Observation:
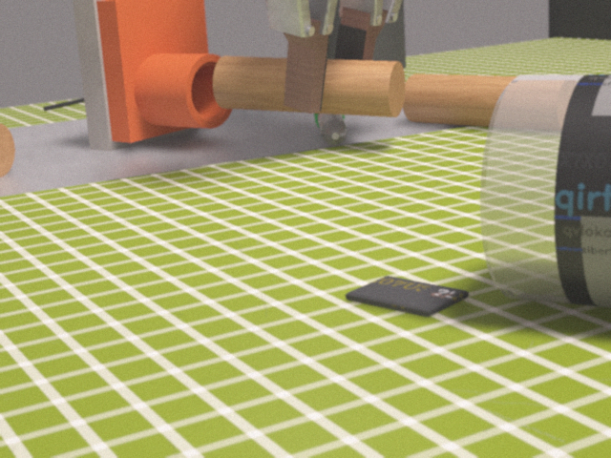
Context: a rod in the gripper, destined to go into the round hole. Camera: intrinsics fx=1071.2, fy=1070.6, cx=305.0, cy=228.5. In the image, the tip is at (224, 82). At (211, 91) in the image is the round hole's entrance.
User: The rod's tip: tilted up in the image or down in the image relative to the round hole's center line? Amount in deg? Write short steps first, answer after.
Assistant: Tip at (224, 82)
50 mm back along its center line: (311, 86)
If it were straight, that would be at (298, 84)
The difference has a component of 1.2 px down in the image
At about 1.96 px/mm, that's 1.2 / 1.96 = 0.6 mm
Its rear end leans asin(0.6 / 50) = 1° that way, so its tip points up in the image
=> up, 1 deg
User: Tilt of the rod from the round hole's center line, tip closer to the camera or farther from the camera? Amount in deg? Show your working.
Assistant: Tip at (224, 82)
50 mm back along its center line: (311, 86)
If it were straight, that would be at (298, 84)
The difference has a component of 15.4 px farther from the camera
At about 1.18 px/mm, that's 15.4 / 1.18 = 13.1 mm
Its rear end leans asin(13.1 / 50) = 15° that way, so its tip points closer to the camera
=> closer, 15 deg
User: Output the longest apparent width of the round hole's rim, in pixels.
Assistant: 52 px
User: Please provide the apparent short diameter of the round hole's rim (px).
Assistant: 35 px
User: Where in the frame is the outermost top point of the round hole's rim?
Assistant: (212, 65)
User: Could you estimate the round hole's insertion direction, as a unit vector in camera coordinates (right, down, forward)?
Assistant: [-0.80, -0.10, 0.60]
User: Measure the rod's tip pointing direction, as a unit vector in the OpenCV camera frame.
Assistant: [-0.93, -0.09, 0.37]
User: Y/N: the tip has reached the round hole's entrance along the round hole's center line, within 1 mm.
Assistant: no
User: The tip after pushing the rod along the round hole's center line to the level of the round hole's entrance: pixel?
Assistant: (212, 81)
